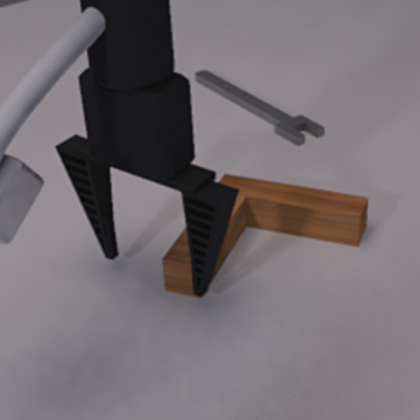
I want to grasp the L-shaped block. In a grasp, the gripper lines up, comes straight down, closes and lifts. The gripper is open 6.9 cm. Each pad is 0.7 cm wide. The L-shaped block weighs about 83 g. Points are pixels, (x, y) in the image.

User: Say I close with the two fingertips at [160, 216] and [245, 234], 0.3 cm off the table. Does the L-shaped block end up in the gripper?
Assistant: Yes
